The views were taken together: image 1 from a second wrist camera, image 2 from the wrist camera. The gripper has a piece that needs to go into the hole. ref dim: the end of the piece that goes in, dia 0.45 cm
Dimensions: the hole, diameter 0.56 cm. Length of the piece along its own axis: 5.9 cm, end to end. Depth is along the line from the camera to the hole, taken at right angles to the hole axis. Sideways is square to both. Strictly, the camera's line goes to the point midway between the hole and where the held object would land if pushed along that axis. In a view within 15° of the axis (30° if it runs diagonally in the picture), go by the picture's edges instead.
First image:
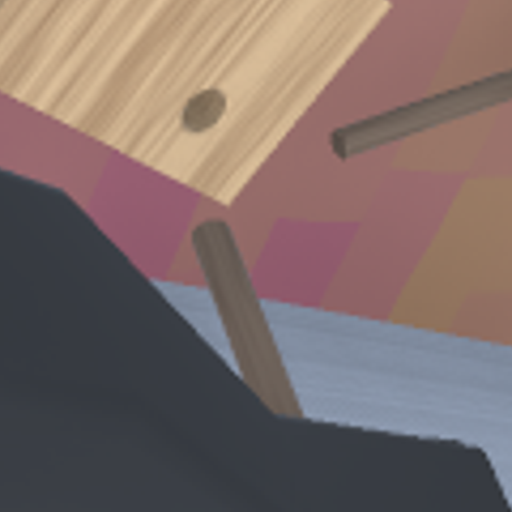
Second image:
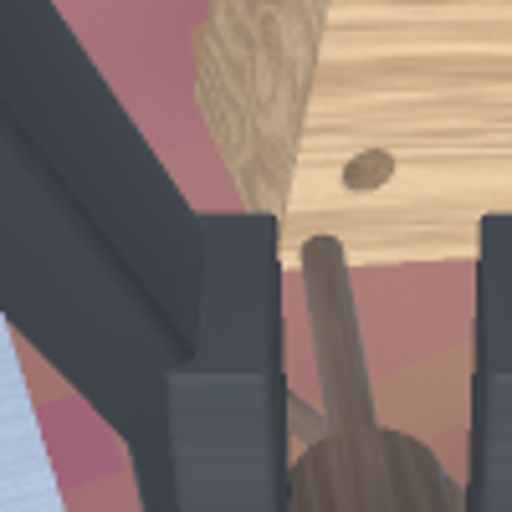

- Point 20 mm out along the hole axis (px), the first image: x=298, y=209
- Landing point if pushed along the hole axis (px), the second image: x=287, y=182
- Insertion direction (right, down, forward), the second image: [-0.32, -0.74, 0.59]
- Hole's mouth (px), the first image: x=206, y=112

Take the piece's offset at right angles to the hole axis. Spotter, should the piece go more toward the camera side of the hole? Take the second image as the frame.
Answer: No

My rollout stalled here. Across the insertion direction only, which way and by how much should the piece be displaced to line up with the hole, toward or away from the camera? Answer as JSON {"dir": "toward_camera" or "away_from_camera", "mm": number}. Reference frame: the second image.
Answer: {"dir": "away_from_camera", "mm": 4}
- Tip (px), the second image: x=321, y=252

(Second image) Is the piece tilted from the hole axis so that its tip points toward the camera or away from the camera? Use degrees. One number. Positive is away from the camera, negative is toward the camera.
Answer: 13

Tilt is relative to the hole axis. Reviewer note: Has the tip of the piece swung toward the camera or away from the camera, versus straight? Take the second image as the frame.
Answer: The tip has swung 13° away from the camera.
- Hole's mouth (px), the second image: x=370, y=173

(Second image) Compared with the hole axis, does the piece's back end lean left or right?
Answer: Left

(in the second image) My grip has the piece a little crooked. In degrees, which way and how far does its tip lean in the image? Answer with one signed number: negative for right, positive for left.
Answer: -8°
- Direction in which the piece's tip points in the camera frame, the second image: [-0.12, -0.67, 0.74]
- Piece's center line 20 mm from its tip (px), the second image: x=342, y=367
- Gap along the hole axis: 12 mm
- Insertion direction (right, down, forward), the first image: [-0.57, -0.69, 0.45]
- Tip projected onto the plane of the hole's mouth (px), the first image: x=160, y=176
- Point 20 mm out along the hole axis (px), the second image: x=435, y=295
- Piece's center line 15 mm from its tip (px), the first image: x=247, y=331
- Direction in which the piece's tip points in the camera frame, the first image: [-0.34, -0.82, 0.46]
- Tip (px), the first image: x=210, y=233
